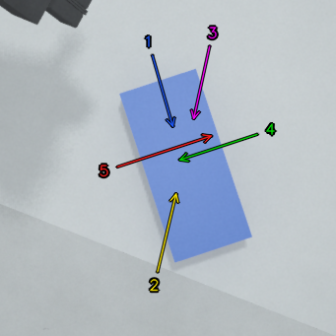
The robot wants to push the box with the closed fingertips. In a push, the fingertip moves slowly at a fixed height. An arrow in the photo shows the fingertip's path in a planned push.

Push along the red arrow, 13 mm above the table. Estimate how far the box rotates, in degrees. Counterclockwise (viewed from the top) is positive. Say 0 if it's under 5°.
-46
